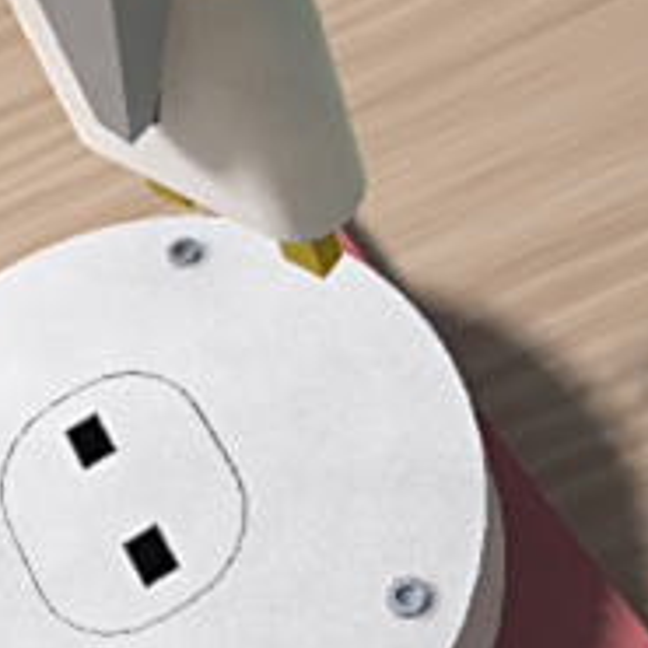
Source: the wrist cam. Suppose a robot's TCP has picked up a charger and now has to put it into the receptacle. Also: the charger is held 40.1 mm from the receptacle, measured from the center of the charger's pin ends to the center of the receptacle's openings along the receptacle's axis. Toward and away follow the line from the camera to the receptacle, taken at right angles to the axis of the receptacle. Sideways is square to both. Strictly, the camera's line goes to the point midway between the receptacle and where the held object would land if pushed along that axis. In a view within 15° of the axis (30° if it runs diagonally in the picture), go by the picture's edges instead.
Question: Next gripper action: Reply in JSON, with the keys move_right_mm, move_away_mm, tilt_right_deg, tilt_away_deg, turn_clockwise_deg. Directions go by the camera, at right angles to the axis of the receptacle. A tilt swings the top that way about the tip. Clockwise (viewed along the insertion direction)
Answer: {"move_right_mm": -33.5, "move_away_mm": 0.3, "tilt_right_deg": -2, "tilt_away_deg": 0, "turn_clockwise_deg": 24}
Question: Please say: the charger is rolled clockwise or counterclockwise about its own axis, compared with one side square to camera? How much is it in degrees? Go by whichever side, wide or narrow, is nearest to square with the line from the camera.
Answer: 34° counterclockwise
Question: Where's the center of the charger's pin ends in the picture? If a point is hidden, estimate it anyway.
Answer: (245, 225)
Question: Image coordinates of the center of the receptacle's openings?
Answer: (119, 496)
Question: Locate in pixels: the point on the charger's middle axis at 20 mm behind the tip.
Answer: (205, 126)
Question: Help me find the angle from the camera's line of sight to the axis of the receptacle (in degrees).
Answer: 32
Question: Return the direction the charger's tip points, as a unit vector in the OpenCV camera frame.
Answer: [0.26, 0.58, 0.77]
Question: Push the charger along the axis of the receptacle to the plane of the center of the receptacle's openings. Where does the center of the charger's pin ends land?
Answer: (316, 378)
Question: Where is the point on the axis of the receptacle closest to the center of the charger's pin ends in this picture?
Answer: (16, 360)
